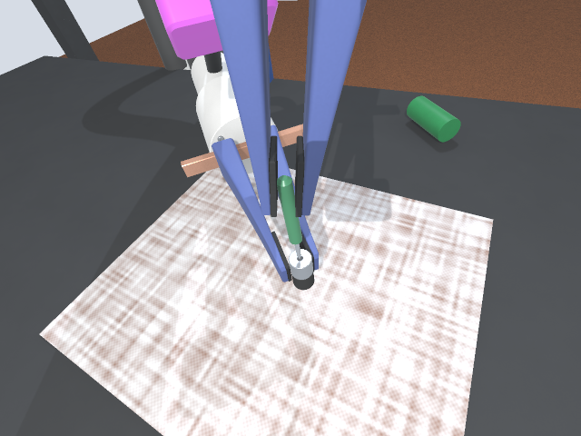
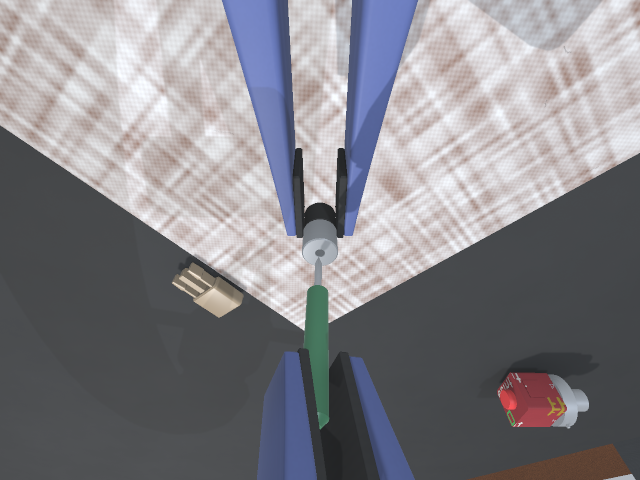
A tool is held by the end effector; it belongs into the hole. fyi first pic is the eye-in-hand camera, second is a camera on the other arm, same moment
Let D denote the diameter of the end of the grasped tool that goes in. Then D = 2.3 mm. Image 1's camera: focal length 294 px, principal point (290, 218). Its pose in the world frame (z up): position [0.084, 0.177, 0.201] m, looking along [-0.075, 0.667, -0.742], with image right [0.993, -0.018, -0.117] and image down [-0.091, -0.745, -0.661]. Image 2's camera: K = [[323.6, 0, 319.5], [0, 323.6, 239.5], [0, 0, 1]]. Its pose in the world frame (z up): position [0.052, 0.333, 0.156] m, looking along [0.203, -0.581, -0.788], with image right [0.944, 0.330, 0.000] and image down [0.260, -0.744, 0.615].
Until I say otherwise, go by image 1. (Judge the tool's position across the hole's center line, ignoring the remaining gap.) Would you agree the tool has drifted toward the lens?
Yes

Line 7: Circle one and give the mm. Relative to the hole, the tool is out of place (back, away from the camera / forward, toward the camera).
Forward, toward the camera, 1 mm

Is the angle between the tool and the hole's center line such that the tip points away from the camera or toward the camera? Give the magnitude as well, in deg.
toward, 1 degree
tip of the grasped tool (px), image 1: (299, 258)
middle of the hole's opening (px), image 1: (300, 258)
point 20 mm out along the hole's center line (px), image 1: (296, 234)
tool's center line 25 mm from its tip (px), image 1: (293, 228)
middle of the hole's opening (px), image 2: (320, 253)
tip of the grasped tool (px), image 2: (318, 257)
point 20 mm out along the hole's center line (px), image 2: (320, 297)
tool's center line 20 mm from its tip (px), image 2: (317, 300)
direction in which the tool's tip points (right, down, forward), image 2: [0.02, -0.60, 0.80]
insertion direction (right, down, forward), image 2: [0.00, -0.62, 0.79]
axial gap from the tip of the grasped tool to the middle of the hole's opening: 0.1 cm
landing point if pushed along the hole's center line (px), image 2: (318, 255)
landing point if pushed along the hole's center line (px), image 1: (299, 259)

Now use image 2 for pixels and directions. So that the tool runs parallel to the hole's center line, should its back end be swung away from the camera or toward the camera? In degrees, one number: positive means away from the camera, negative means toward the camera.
1

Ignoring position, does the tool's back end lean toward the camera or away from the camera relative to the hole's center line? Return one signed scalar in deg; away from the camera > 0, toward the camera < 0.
-1
